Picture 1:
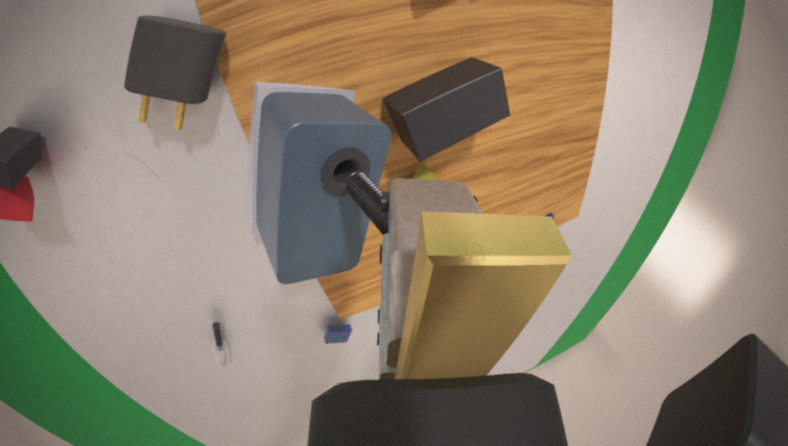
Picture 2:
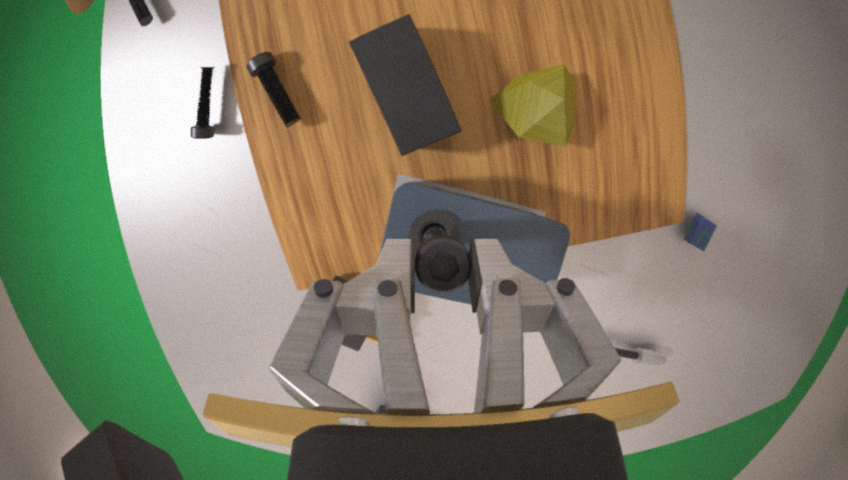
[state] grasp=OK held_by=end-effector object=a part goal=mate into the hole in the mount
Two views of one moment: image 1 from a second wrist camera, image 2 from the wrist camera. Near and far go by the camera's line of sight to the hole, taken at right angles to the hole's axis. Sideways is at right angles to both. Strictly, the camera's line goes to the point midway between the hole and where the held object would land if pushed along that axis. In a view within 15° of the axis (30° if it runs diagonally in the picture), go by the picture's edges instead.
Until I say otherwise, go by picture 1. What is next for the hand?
It's lined up and straight, so guide it straight in.
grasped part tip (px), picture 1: [355, 182]
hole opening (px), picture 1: [346, 173]
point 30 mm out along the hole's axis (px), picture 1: [385, 217]
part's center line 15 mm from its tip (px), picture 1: [375, 203]
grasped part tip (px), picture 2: [435, 238]
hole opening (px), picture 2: [434, 236]
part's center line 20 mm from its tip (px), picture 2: [438, 249]
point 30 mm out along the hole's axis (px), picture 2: [439, 252]
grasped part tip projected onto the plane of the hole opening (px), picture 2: [434, 235]
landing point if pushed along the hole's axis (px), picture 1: [347, 173]
